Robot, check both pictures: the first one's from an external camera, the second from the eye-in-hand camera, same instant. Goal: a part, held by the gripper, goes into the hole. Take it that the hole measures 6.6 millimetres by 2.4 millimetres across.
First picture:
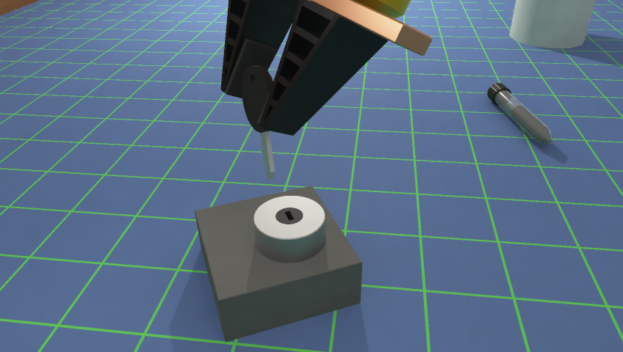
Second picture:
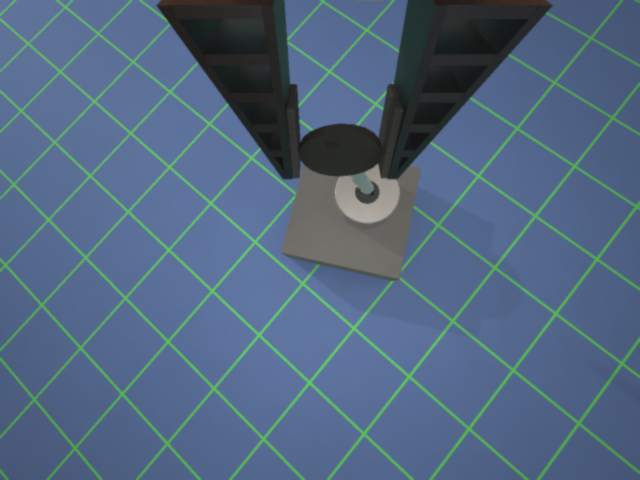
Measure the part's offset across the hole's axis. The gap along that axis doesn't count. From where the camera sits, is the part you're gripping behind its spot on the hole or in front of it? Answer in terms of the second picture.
In front
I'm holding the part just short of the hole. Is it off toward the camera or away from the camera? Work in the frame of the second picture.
It's off toward the camera.
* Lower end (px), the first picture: (270, 178)
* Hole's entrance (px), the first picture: (289, 215)
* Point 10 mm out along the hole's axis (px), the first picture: (288, 197)
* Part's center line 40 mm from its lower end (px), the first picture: (256, 79)
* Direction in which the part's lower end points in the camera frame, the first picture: [0.12, 0.97, 0.21]
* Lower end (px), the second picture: (368, 191)
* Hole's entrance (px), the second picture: (367, 191)
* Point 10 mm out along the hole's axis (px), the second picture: (368, 184)
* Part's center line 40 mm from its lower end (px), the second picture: (331, 140)
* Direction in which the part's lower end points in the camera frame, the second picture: [0.42, 0.25, 0.87]
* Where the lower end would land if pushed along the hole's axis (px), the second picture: (364, 205)
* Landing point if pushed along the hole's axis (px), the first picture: (273, 219)
